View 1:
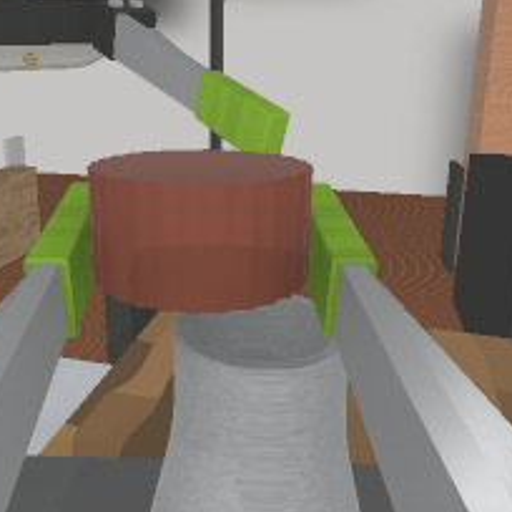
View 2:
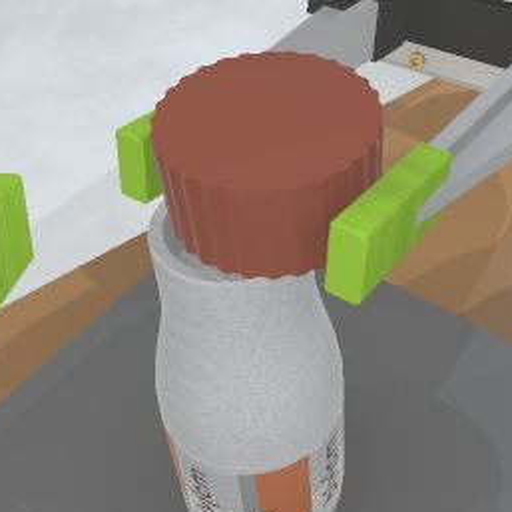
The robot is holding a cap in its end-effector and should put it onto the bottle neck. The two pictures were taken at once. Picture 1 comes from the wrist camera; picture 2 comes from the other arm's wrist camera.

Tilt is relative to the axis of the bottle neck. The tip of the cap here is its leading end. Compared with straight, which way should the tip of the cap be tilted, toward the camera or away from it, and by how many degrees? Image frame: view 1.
Away from the camera, 2°
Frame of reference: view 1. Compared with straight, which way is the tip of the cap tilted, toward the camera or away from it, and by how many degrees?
Toward the camera, 2°
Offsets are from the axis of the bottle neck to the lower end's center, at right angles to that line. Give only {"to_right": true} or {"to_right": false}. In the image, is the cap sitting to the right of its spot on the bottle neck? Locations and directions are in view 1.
{"to_right": false}
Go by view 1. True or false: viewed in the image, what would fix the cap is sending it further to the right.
True
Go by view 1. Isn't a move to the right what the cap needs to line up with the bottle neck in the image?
Yes
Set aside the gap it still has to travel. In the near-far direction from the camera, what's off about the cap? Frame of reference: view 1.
It's too near the camera.
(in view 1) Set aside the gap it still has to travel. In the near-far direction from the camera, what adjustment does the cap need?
Move it farther from the camera.
